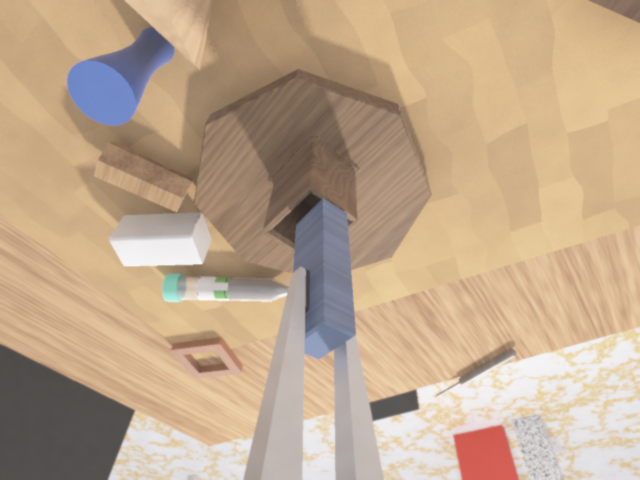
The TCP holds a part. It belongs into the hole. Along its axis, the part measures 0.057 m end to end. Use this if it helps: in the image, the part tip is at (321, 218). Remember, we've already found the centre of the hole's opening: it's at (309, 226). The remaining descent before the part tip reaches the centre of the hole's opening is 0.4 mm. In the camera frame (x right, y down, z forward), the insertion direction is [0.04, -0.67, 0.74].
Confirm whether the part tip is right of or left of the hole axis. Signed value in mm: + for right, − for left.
+4.5
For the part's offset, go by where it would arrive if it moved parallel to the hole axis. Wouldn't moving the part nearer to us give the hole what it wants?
No
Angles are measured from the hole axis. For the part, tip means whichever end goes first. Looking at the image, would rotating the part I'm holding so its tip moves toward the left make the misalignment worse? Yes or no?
Yes
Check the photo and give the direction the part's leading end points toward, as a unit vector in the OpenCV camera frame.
[0.00, -0.69, 0.72]
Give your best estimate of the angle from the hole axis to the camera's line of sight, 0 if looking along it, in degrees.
40
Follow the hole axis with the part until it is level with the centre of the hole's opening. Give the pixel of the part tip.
(321, 217)
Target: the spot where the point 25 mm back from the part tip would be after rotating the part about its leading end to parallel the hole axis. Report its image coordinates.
(318, 262)
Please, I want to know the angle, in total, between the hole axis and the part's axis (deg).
3
